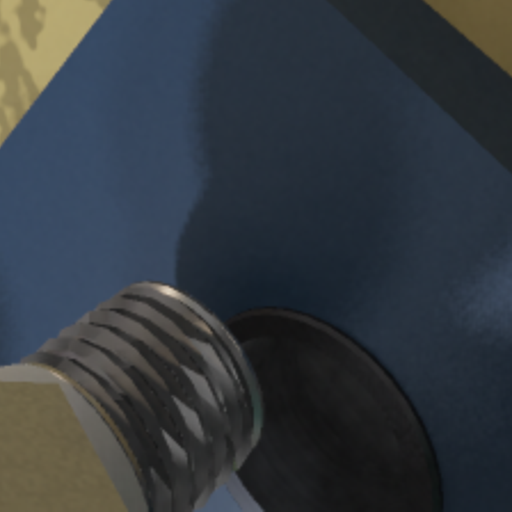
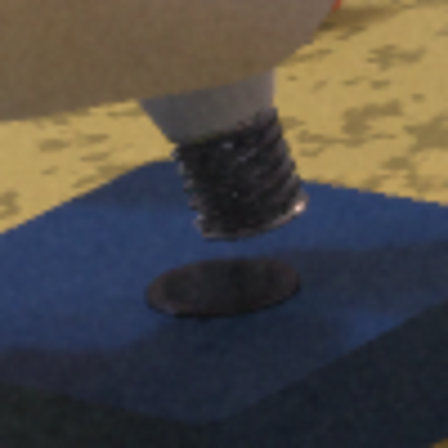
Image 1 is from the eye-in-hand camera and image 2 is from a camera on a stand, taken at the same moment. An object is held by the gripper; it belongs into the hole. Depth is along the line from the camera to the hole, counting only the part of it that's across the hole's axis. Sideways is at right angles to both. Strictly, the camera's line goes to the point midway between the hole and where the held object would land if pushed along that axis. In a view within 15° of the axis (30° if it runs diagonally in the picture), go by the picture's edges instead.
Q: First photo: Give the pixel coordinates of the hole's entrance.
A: (302, 441)
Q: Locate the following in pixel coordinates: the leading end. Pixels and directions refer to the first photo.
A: (185, 364)
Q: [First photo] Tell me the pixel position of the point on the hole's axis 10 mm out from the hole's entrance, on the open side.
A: (245, 486)
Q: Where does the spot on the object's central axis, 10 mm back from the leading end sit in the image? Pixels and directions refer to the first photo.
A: (118, 422)
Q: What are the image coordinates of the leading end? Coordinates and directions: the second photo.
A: (255, 220)
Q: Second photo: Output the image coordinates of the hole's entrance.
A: (222, 283)
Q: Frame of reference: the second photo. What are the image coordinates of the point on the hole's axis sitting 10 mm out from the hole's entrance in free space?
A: (213, 218)
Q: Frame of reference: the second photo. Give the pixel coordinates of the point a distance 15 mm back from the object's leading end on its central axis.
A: (222, 126)
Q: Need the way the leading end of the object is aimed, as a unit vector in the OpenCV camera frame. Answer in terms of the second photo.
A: [0.35, 0.92, 0.18]
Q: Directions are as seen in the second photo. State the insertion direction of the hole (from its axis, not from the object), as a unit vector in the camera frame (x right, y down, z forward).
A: [0.16, 0.95, 0.25]
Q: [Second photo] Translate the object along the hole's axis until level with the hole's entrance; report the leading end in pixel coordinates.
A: (260, 259)
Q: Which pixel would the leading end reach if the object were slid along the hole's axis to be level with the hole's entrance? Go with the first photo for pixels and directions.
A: (221, 344)
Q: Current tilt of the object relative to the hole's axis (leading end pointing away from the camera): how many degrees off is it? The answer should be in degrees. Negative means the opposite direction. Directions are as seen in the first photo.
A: -10
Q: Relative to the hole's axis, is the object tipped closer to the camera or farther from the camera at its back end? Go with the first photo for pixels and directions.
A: farther
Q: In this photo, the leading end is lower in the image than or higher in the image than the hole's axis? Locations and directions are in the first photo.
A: higher
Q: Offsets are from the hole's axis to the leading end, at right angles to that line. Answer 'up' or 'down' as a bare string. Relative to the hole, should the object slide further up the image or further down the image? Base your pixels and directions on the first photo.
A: down
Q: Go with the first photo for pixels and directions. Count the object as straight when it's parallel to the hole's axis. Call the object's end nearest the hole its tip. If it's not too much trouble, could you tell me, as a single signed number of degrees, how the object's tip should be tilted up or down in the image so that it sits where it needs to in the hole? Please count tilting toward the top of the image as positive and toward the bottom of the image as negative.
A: -7°
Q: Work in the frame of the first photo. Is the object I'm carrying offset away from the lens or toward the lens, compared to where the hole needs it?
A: It's offset away from the lens.
